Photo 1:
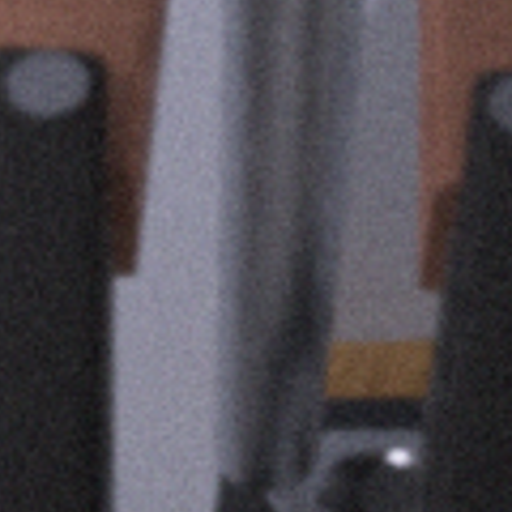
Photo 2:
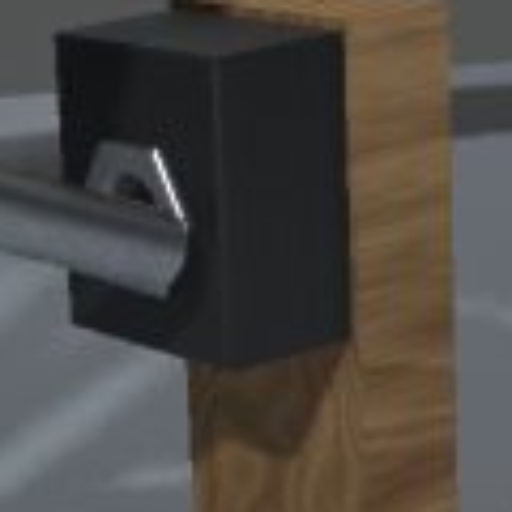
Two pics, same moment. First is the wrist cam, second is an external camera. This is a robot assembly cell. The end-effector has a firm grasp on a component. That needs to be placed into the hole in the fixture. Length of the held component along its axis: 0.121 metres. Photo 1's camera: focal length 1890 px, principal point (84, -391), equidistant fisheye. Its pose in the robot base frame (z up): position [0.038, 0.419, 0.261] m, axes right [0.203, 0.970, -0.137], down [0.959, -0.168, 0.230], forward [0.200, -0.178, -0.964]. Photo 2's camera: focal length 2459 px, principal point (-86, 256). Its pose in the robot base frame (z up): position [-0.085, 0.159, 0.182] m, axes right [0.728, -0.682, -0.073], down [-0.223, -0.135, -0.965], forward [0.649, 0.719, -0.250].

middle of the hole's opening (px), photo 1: (379, 489)
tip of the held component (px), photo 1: (266, 447)
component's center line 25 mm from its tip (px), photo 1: (274, 330)
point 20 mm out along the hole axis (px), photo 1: (383, 347)
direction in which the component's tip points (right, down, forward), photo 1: [0.04, 0.81, 0.59]
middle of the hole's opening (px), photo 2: (129, 219)
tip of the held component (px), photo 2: (160, 249)
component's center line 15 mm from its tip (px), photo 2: (78, 228)
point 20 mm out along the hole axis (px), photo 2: (22, 245)
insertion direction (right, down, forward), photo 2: [0.82, -0.20, 0.54]
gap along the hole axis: 5 mm
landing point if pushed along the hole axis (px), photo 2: (185, 243)
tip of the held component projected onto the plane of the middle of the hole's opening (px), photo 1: (267, 480)
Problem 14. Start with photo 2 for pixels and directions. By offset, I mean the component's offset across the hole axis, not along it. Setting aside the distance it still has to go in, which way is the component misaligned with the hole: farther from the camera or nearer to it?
Nearer
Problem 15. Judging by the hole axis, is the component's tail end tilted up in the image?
yes
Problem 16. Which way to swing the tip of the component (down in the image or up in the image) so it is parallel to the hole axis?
up
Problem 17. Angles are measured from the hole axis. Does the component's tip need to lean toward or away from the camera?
It needs to lean toward the camera.
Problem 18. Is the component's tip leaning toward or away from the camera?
It's leaning away from the camera.
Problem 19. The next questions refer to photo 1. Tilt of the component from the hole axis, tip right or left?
left
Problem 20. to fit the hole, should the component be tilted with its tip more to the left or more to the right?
right
